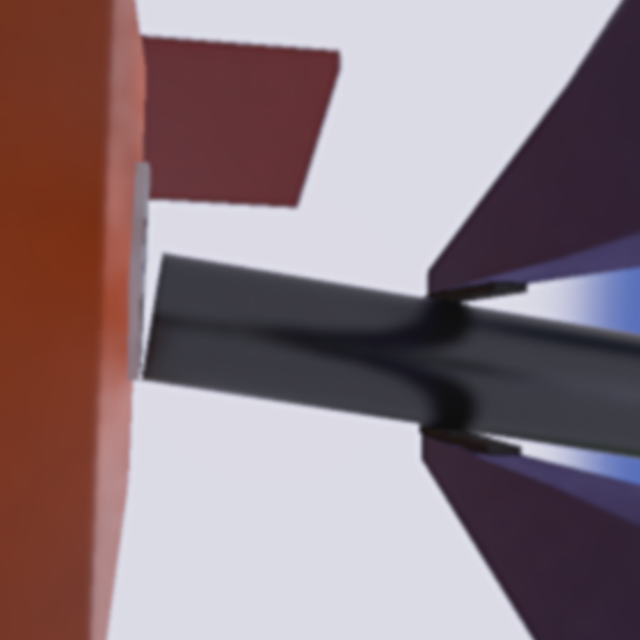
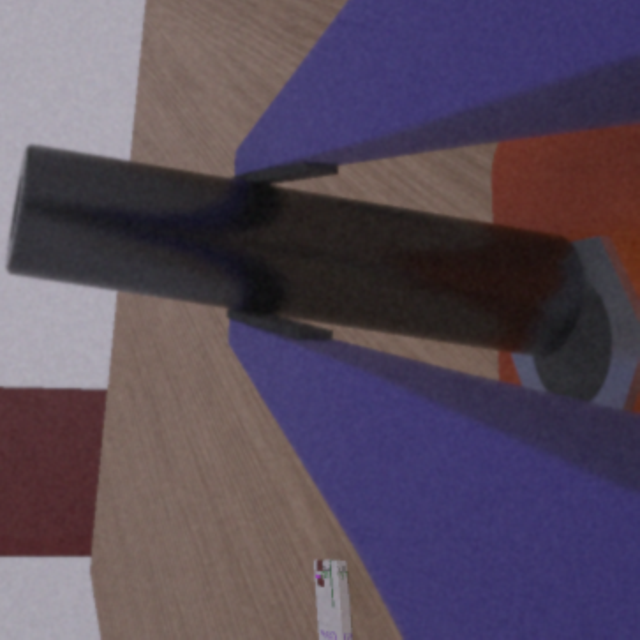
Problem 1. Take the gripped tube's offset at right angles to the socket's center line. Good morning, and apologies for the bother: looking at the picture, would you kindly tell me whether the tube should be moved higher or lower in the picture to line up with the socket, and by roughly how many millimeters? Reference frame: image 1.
Higher, by 6.8 mm
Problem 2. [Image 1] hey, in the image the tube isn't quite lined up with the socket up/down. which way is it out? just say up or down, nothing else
down
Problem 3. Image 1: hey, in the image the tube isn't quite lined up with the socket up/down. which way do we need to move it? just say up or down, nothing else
up
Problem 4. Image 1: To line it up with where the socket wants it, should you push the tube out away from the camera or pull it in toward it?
Pull in
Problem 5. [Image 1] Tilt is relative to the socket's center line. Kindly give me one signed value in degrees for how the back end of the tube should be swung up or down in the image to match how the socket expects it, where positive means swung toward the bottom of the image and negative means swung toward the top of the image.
-7°
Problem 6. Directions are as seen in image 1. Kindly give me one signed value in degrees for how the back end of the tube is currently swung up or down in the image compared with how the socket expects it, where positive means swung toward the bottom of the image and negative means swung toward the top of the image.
+7°
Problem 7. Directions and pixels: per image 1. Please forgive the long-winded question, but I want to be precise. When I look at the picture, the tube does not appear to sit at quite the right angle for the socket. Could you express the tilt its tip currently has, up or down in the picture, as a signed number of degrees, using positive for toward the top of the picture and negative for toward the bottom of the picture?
+7°
